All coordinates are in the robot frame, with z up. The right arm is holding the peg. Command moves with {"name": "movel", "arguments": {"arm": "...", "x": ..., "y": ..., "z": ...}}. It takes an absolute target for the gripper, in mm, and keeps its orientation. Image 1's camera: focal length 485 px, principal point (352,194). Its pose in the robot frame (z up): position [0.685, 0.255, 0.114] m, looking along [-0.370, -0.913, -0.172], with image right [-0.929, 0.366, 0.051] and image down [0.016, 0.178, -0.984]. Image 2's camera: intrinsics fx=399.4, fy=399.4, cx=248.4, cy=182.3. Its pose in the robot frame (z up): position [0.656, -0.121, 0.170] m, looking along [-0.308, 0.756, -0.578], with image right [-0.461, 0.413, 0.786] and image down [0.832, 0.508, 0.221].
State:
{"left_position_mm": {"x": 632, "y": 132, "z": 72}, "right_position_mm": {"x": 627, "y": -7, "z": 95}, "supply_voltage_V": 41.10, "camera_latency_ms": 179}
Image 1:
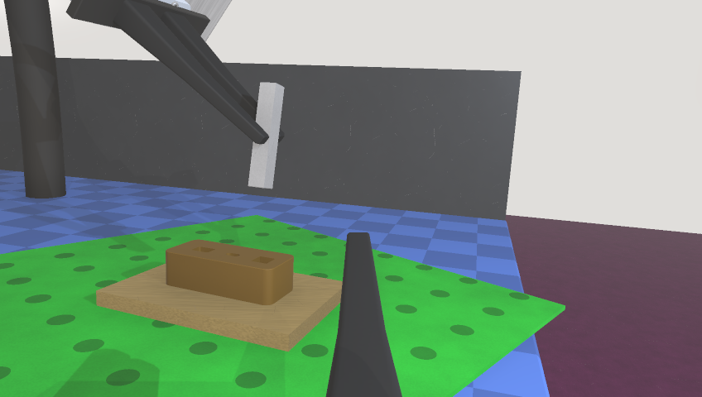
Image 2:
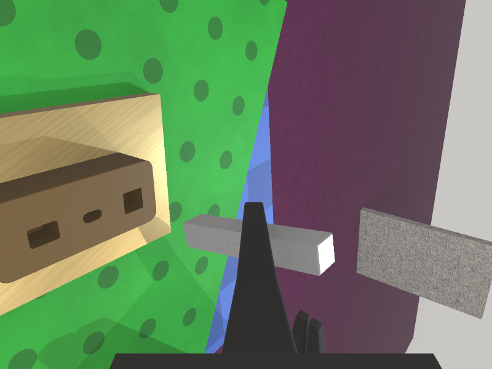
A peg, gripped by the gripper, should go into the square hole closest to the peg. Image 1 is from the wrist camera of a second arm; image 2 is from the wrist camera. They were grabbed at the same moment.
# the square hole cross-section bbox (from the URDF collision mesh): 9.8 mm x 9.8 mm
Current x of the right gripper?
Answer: 627 mm
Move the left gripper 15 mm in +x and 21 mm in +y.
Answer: {"name": "movel", "arguments": {"arm": "left", "x": 647, "y": 153, "z": 72}}
